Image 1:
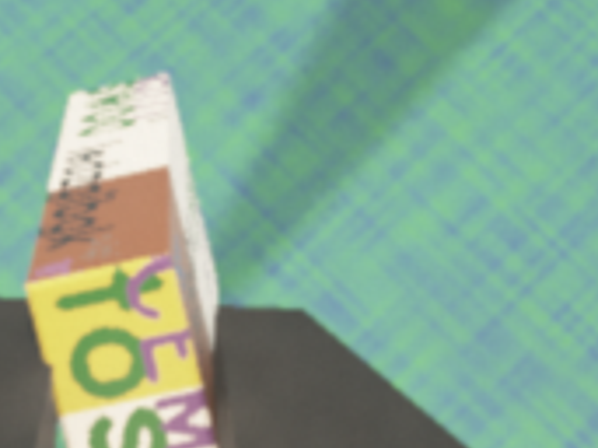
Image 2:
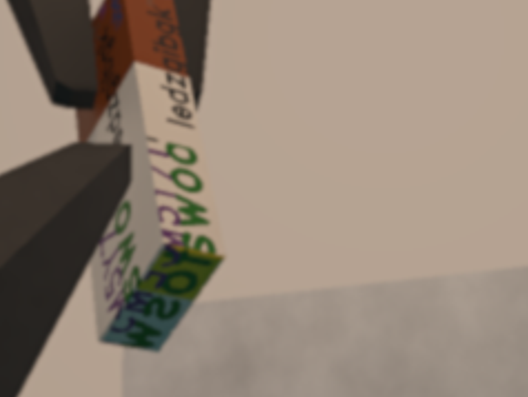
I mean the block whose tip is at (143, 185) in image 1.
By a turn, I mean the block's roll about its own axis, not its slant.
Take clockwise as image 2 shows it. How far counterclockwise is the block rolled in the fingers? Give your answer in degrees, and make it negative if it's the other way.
-15

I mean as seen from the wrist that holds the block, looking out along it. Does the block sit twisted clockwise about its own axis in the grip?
No

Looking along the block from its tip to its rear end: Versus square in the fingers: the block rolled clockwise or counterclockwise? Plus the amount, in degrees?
Clockwise, 15°

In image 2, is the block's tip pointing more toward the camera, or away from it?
Toward

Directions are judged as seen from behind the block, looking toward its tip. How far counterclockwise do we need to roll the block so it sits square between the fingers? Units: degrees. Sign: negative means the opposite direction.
-15
